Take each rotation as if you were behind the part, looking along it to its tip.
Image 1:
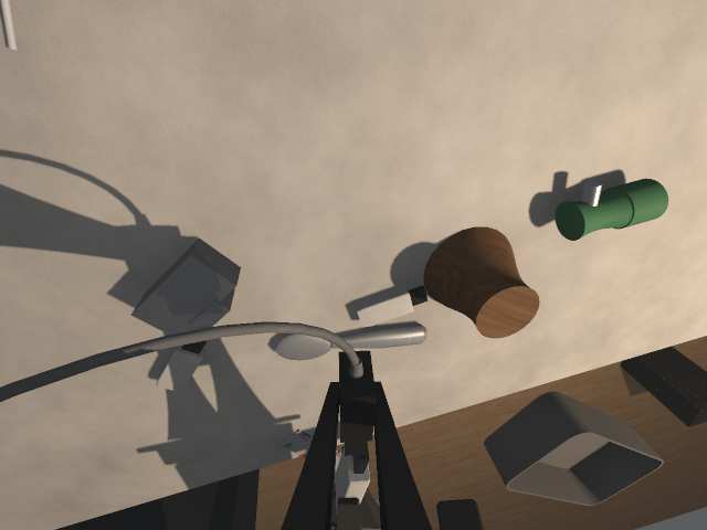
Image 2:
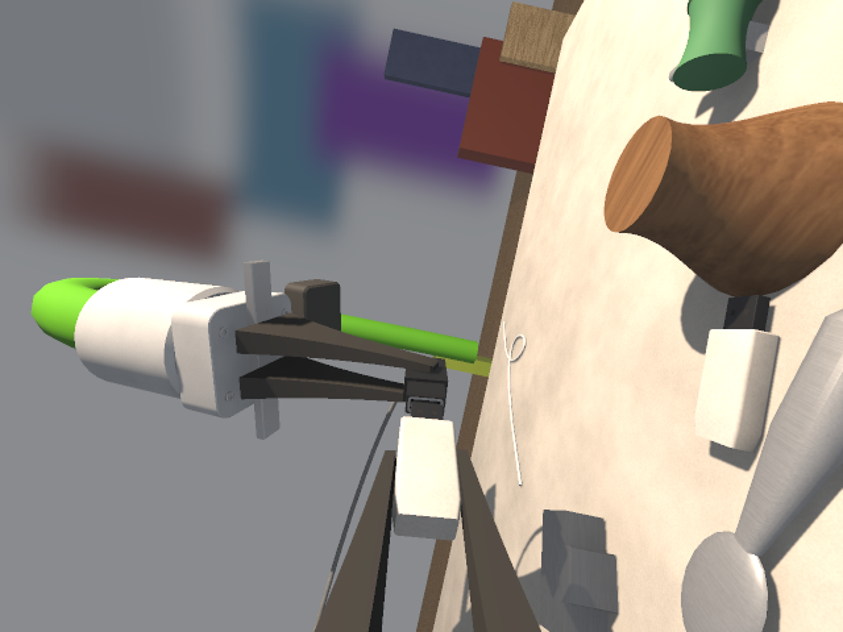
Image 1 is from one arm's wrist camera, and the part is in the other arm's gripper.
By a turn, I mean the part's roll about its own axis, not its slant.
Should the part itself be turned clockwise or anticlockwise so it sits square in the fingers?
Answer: anticlockwise
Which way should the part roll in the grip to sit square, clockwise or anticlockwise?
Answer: anticlockwise
